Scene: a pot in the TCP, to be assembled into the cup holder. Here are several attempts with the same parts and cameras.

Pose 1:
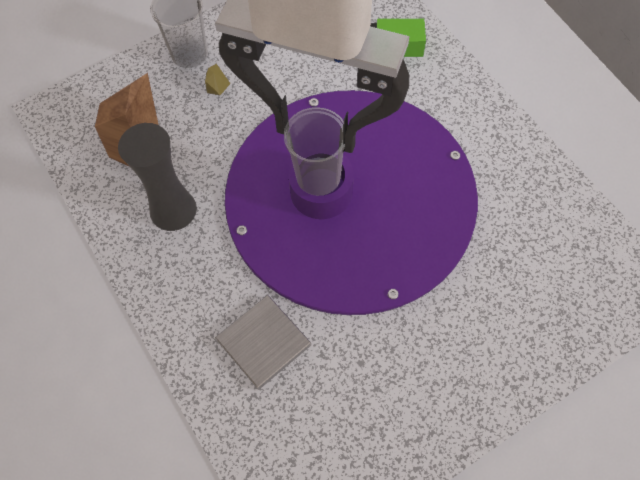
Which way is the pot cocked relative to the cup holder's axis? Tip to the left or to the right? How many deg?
right, 0.9°
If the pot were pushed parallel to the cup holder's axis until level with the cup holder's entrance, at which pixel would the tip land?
(318, 181)
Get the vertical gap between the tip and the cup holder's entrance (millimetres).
6.4 mm

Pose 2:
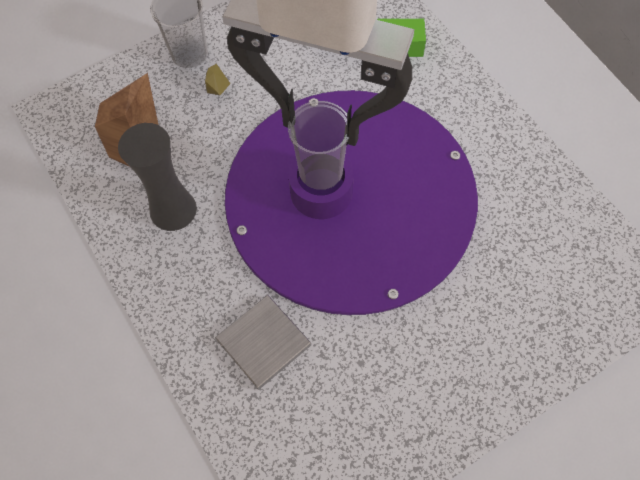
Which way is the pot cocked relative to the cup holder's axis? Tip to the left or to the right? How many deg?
0.0°
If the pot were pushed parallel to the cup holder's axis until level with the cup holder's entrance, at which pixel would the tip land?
(321, 174)
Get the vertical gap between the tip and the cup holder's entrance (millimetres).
4.6 mm

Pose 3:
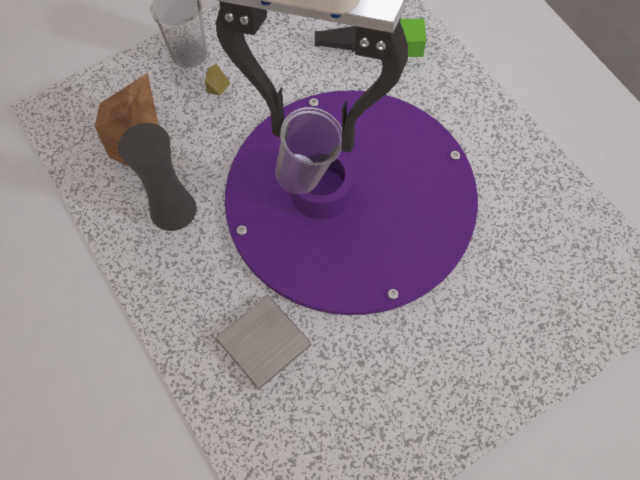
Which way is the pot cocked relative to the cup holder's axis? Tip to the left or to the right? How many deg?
left, 12.5°
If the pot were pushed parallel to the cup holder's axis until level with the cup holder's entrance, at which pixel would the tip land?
(298, 184)
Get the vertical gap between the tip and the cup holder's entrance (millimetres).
13.6 mm

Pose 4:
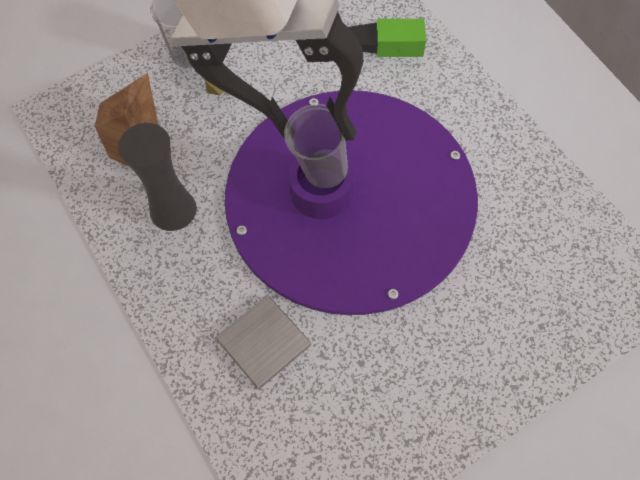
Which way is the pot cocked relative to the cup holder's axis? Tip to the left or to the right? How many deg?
right, 7.0°
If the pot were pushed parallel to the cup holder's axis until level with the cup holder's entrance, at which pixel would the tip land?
(326, 170)
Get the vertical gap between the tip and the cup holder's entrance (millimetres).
3.3 mm

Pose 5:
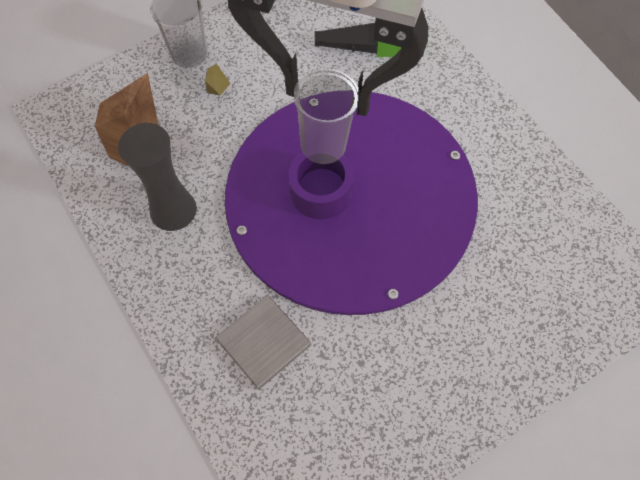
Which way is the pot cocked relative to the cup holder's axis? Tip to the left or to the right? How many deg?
left, 2.9°
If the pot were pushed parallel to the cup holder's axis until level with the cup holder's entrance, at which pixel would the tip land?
(323, 166)
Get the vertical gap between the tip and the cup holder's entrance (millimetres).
25.7 mm

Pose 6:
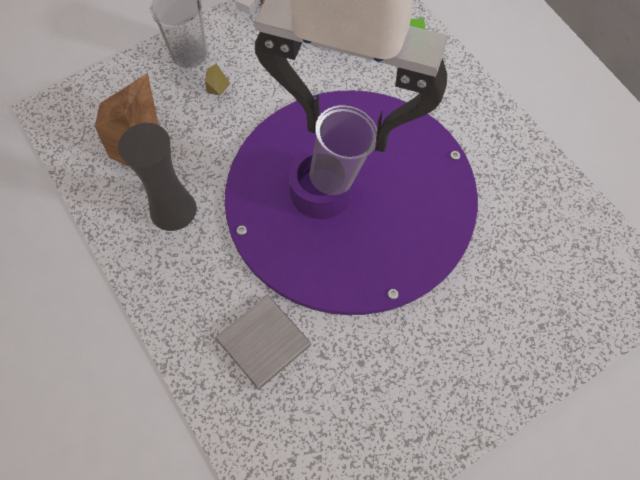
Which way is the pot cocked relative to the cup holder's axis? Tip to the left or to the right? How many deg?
left, 10.8°
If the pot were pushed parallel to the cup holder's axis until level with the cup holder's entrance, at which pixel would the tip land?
(331, 180)
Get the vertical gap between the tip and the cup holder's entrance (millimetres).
6.3 mm

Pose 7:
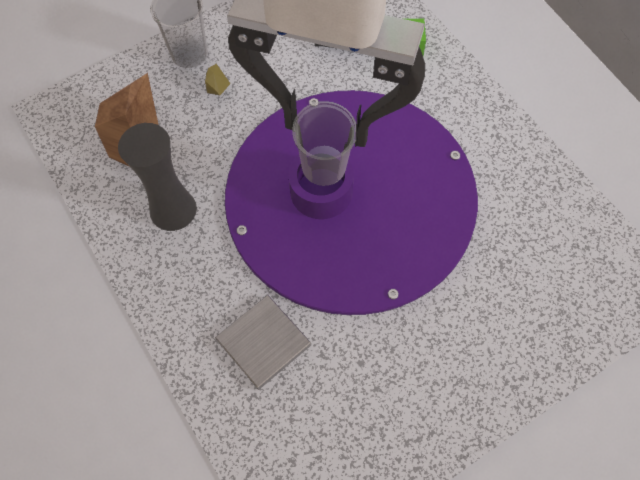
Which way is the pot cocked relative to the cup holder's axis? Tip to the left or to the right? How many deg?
left, 0.9°
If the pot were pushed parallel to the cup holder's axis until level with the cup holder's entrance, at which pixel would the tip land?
(324, 174)
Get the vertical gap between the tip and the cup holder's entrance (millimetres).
11.6 mm

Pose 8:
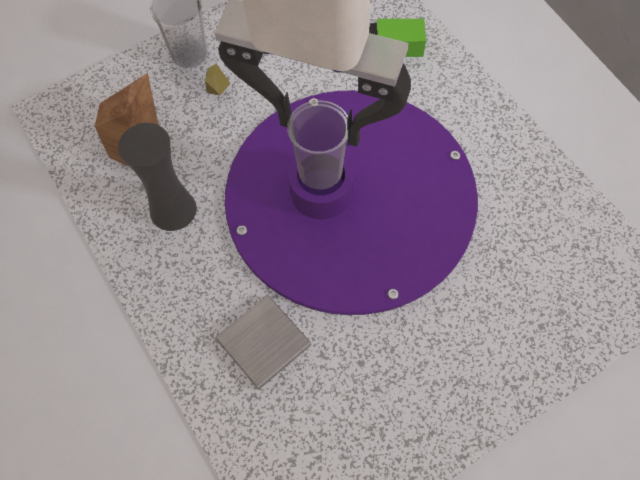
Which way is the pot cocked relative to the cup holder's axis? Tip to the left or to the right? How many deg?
0.0°
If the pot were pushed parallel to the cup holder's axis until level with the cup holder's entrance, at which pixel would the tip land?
(320, 174)
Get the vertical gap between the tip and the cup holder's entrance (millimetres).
5.1 mm
